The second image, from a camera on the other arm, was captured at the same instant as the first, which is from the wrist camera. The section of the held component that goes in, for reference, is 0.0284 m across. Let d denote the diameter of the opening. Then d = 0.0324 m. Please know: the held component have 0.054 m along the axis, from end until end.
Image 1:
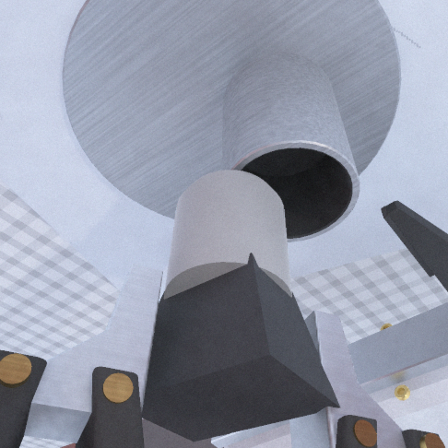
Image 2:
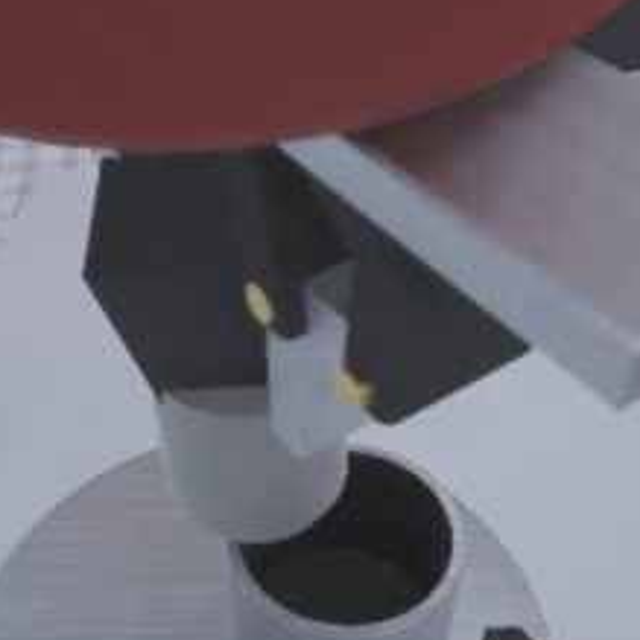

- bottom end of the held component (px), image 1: x=230, y=205
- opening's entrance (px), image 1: x=289, y=197
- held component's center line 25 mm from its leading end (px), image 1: x=228, y=280
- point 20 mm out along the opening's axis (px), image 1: x=297, y=254
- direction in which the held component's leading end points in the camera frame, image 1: [0.03, -0.73, 0.69]
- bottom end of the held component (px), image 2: x=257, y=480
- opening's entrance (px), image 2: x=344, y=532
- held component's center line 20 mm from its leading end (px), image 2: x=250, y=395
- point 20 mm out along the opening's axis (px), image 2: x=348, y=449
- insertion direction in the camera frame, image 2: [0.06, 0.68, 0.73]
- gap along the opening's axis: 2.2 mm
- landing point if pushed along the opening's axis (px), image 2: x=257, y=489
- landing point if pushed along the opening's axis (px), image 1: x=230, y=199
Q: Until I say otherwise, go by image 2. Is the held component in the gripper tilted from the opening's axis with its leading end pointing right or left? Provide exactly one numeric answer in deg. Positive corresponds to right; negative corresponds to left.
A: 1
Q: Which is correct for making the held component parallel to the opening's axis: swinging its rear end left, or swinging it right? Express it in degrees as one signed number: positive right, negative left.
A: 1
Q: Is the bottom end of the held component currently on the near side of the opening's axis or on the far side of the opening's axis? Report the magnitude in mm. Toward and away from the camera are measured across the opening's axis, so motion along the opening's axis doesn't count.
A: far side, 8.4 mm
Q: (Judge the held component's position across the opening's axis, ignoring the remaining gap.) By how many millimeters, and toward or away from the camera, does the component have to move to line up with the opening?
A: 8.4 mm toward the camera.
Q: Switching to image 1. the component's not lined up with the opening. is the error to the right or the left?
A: to the left
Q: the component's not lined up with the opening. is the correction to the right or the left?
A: to the right
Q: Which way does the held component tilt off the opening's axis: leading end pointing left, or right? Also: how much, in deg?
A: right, 1°
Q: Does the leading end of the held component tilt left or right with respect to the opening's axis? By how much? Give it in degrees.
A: right, 1°
